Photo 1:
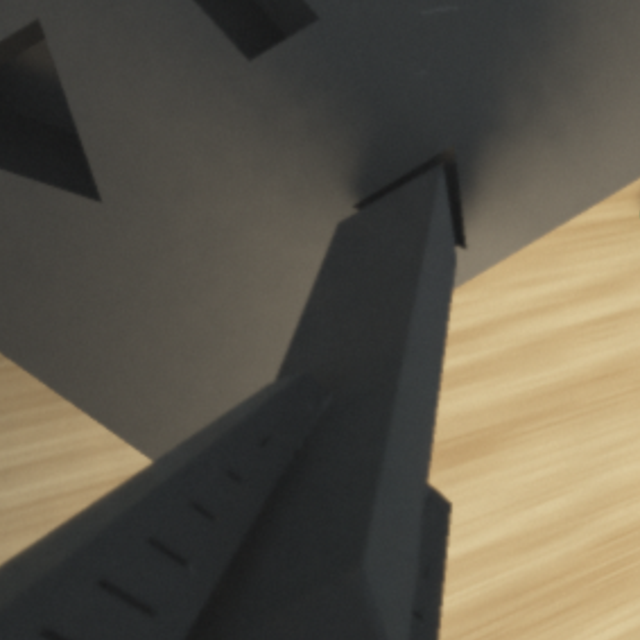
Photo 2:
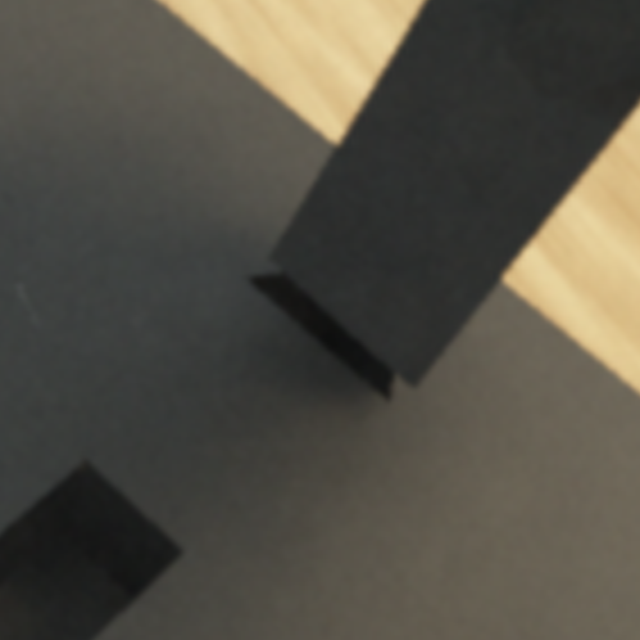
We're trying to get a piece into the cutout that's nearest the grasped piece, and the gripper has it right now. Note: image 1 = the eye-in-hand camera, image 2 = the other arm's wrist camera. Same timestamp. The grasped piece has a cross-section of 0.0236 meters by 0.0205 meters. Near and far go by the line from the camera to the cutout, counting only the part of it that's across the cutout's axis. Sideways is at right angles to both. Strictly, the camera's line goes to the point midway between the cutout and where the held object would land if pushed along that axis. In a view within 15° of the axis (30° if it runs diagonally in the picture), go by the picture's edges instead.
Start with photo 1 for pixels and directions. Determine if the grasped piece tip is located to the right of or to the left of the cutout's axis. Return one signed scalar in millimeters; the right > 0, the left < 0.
-0.9

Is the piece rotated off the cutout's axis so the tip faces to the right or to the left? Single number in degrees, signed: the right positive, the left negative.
-6

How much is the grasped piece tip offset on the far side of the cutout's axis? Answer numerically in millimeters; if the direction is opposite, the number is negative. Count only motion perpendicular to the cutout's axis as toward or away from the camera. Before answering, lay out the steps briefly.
Photo 1: tip at (414, 214), cutout at (424, 201)
Photo 2: tip at (368, 300), cutout at (349, 309)
Let g be the gap along the axis, d the offset away from photo 1's camera, and s the offset to the right in photo 1
s ≈ -0.9 mm
In photo 1 it looks 3.1 mm out along the axis: 0.47 g + 0.88 d + 0.01 s = 3.1
In photo 2 it looks 1.6 mm across the axis (right is positive): 0.95 d - 0.32 s = 1.6
Solving: g = 4.0 mm, d = 1.4 mm
Answer: 1.4

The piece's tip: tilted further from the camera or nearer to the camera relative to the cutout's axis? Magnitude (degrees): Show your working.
If it were straight, the piece would be seen about 29° from end-on
It's seen about 36° from end-on
Its tail end leans 36 - 29 = 7° further from the camera, so its tip points nearer to the camera
Answer: nearer, 7°
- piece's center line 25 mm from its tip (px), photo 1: (392, 303)
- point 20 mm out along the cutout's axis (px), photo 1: (403, 253)
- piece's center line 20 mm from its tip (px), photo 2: (442, 195)
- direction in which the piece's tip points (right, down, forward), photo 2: [-0.40, 0.63, 0.66]
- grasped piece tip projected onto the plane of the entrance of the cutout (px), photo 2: (359, 317)
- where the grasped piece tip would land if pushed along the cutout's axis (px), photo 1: (417, 205)
